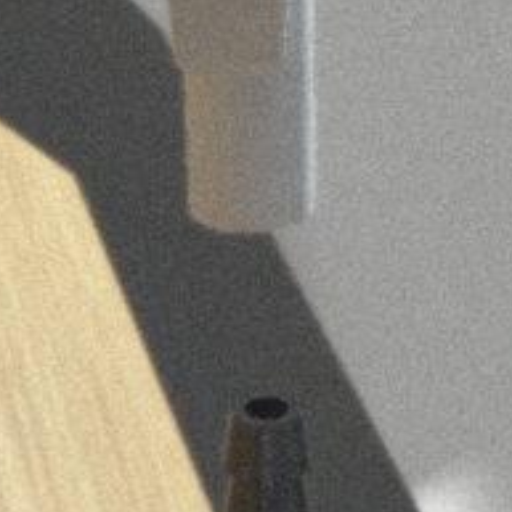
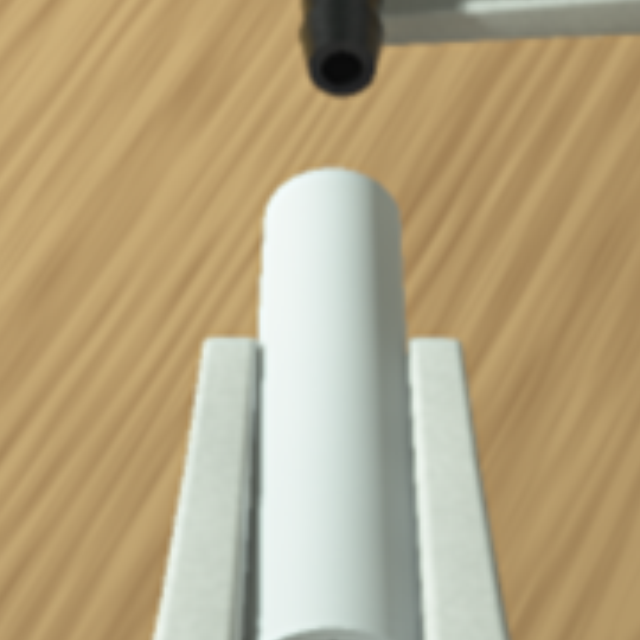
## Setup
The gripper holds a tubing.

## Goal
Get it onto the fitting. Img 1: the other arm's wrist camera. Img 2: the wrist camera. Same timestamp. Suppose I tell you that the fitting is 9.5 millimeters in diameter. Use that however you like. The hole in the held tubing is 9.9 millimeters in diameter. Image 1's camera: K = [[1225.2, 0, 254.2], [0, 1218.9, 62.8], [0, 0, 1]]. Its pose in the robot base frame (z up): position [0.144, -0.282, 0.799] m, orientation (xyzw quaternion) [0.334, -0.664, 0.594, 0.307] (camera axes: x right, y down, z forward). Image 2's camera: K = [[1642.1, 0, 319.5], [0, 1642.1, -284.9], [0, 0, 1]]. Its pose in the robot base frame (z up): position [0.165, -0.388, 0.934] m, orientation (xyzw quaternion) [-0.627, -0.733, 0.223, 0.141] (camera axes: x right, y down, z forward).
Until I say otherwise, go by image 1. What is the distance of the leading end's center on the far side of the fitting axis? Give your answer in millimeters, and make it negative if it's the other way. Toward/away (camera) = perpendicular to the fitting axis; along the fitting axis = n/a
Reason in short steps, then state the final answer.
Image 1: leading end at (251,210), fitting at (266,408)
Image 2: leading end at (333,220), fitting at (342,69)
Let g be the gap along the axis, d the offset away from image 1's camera, and s the offset to the right in image 1
s ≈ -1.2 mm
In image 1 it looks 19.5 mm out along the axis: 0.87 g + 0.5 d = 19.5
In image 2 it looks -0.9 mm across the axis (right is positive): -1.0 d - 0.02 s = -0.9
Solving: g = 21.9 mm, d = 0.9 mm
So: 0.9
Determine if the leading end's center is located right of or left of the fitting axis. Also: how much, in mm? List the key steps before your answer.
Leading end at (251,210), fitting at (266,408)
Gap along the axis ≈ 22.0 mm
Pushed straight on, it lands at (254,403)
Its miss has a component of 11.7 px left
Scale that way ≈ 9.43 px/mm
Offset = 11.7 / 9.43 = 1.2 mm
So: left, 1.2 mm
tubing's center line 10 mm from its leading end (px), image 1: (249,116)
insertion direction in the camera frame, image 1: [0.01, 0.97, 0.25]
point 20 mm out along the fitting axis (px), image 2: (342,195)
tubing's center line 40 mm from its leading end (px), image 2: (332,605)
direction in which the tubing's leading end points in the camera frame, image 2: [0.01, -0.41, 0.91]
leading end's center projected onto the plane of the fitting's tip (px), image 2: (333,78)
